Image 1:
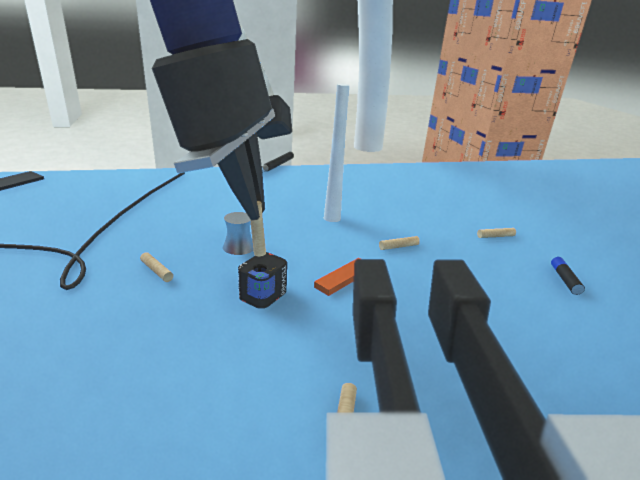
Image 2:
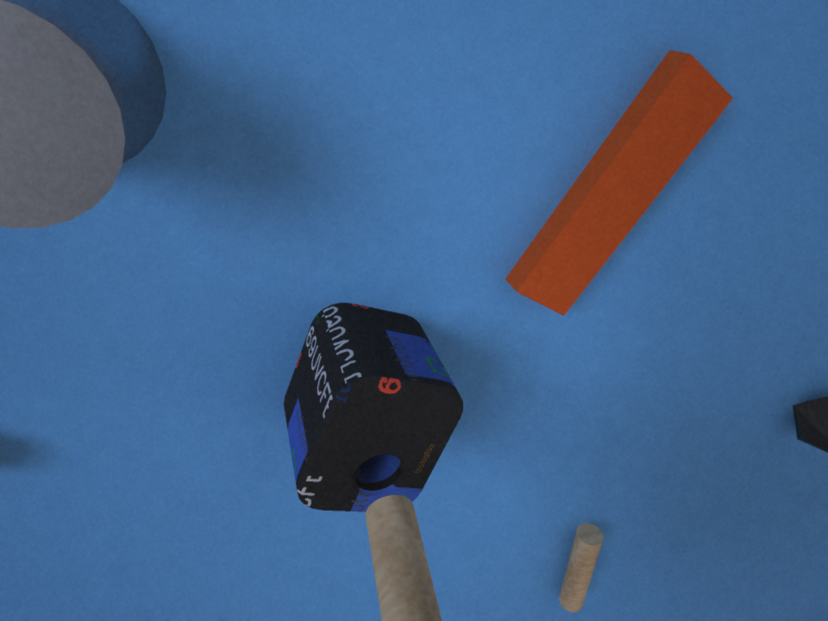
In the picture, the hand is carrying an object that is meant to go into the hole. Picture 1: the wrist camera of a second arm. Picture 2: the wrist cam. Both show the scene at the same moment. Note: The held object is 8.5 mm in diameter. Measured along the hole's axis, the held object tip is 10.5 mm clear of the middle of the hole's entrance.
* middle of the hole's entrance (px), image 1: [260, 268]
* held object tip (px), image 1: [260, 253]
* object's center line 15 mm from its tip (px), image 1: [258, 234]
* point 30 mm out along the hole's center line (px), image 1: [259, 230]
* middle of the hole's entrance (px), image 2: [379, 475]
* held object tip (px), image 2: [389, 511]
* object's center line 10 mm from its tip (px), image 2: [400, 564]
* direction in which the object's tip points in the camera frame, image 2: [-0.20, -0.52, 0.83]
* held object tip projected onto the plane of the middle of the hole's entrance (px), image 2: [375, 467]
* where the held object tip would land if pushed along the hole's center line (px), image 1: [260, 266]

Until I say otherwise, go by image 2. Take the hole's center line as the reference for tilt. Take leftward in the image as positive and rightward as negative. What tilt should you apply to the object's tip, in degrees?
5°

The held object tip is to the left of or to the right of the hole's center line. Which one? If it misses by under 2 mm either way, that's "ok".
ok

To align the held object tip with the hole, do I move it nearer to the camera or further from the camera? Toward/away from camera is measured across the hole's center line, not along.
further

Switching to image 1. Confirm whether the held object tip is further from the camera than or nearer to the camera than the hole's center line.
further

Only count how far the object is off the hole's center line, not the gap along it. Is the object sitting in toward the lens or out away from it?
out
